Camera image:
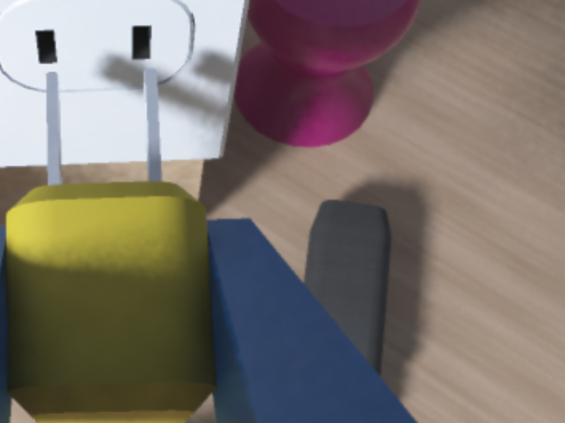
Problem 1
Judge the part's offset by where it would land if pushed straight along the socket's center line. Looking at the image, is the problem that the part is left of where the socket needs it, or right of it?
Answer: It's right of it.
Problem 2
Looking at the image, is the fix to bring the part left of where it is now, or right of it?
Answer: The fix is to bring it left.
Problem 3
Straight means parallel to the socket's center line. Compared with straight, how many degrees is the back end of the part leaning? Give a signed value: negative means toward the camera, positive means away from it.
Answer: +12°
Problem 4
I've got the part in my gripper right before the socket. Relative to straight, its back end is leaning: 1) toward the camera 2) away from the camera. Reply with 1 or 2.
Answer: 2
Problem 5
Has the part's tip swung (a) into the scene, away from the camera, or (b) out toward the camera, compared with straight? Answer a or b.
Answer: b
